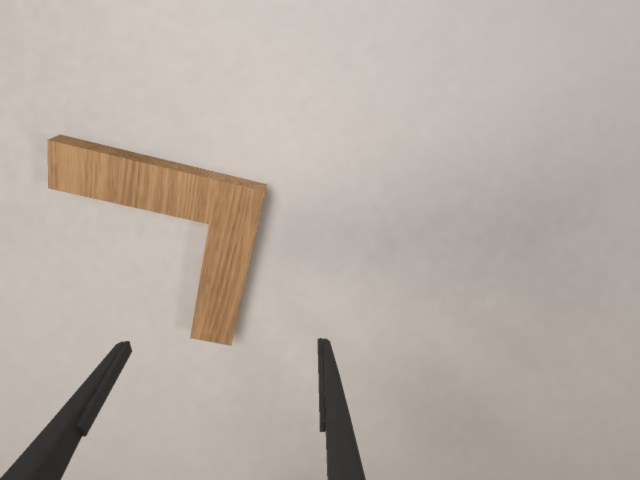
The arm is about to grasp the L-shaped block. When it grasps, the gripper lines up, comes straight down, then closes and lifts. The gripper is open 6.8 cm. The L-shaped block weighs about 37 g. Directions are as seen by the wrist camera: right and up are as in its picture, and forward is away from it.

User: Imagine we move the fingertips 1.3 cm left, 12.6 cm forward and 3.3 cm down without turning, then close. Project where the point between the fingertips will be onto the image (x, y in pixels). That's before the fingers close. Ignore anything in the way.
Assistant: (247, 347)

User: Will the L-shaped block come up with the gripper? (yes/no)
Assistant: no

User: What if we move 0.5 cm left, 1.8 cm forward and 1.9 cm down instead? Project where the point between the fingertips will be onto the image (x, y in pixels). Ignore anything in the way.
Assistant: (221, 380)

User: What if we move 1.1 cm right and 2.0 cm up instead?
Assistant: (255, 289)

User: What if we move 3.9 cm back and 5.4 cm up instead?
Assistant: (193, 182)

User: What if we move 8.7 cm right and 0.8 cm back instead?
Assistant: (469, 350)

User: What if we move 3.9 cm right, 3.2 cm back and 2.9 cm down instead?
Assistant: (333, 471)

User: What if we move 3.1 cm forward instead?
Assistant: (240, 326)
